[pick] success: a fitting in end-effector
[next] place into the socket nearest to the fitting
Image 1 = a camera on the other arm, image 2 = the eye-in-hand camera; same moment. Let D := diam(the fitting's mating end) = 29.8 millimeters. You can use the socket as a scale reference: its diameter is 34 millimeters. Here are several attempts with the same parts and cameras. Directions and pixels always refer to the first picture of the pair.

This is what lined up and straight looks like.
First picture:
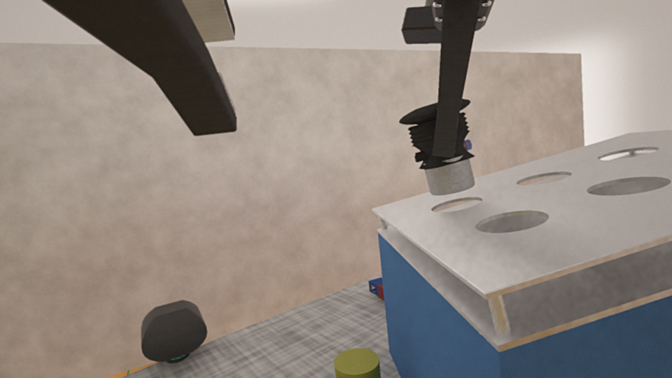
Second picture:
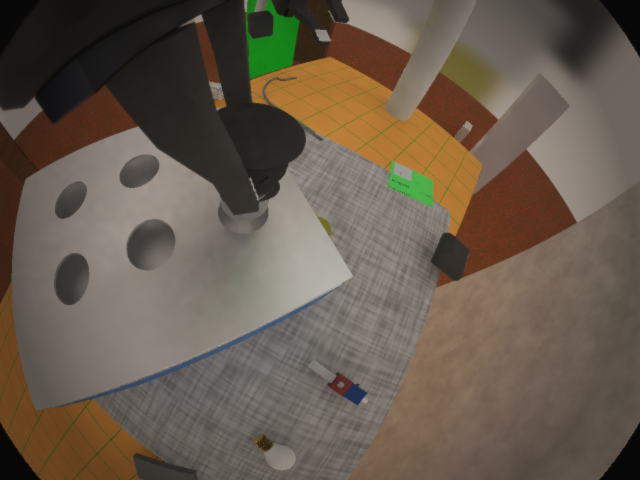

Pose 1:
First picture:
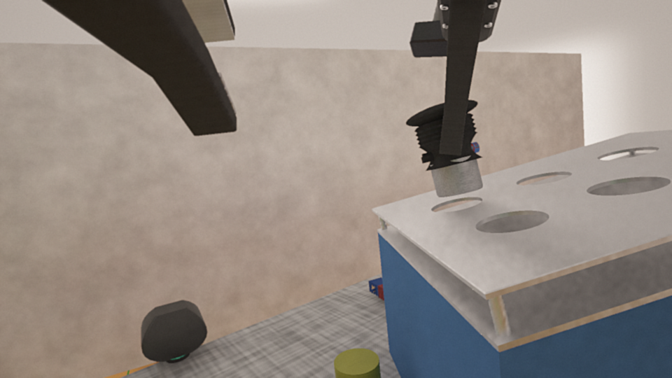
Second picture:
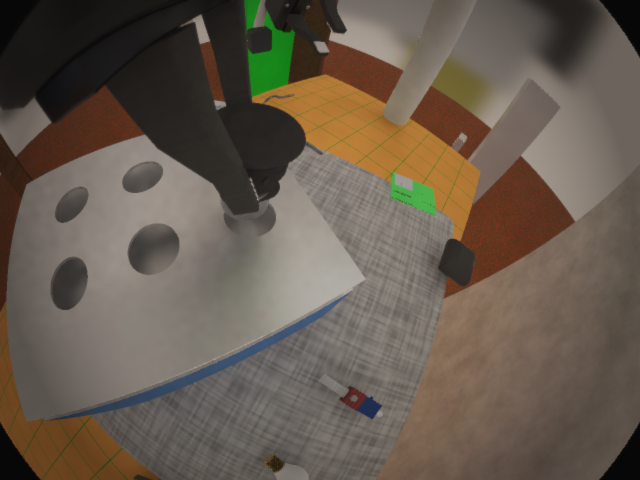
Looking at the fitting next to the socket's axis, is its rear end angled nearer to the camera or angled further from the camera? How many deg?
further, 6 degrees

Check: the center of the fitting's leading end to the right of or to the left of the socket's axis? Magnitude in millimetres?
right, 4 mm

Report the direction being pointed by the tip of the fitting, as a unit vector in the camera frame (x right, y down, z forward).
[0.24, 0.97, 0.02]
